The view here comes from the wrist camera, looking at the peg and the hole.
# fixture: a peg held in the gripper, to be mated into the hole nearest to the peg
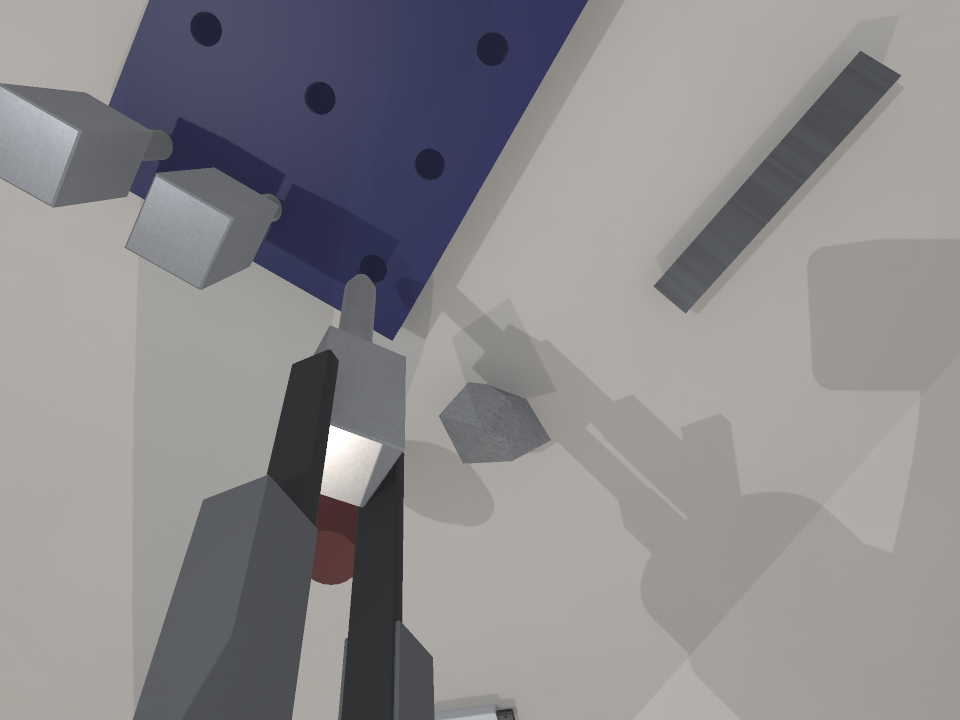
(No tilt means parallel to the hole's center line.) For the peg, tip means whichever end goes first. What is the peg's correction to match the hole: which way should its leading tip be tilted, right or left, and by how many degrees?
Right, 7 degrees
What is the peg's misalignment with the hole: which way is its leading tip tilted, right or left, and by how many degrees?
Left, 7 degrees
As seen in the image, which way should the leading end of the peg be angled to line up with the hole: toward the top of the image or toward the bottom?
bottom
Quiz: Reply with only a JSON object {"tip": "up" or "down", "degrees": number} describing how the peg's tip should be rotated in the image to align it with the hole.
{"tip": "down", "degrees": 19}
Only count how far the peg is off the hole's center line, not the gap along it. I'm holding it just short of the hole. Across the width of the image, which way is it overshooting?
To the right.
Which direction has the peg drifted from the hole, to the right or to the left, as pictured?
It has drifted to the right.
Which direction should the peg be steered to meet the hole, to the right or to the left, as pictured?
It should be steered to the left.
